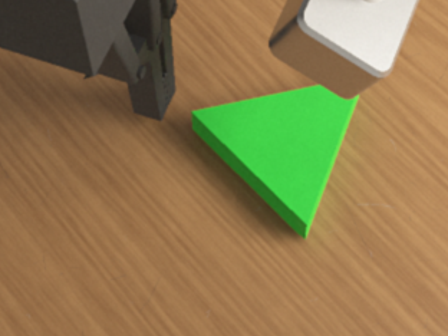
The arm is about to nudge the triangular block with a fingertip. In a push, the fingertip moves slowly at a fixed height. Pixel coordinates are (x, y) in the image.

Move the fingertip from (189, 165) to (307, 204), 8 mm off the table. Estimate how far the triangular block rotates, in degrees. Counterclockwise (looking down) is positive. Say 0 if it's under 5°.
21
